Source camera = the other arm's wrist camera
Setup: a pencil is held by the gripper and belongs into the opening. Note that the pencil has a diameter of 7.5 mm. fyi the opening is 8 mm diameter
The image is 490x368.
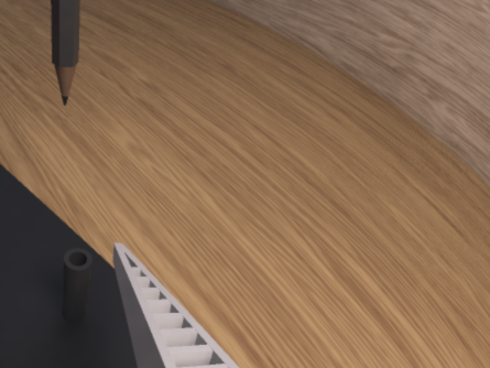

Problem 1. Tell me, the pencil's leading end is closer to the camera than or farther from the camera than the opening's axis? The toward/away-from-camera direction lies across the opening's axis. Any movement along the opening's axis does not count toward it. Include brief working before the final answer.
Bottom at (64, 104), opening at (78, 258)
Gap along the axis ≈ 77.0 mm
Pushed straight in, it lands at (60, 265)
Its miss has a component of 7.5 px closer to the camera
Scale that way ≈ 1.81 px/mm
Offset = 7.5 / 1.81 = 4.1 mm
Answer: Closer
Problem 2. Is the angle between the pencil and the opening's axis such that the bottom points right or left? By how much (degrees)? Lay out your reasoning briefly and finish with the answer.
Bottom at (64, 104)
20 mm back along its center line: (65, 42)
If it were straight, that would be at (66, 42)
The difference has a component of 0.8 px left
At about 3.69 px/mm, that's 0.8 / 3.69 = 0.2 mm
Its top leans asin(0.2 / 20) = 1° that way, so its bottom points right
Answer: Right, 1°
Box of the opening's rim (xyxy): [68, 251, 87, 266]
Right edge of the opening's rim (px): (87, 259)
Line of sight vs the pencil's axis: 60°
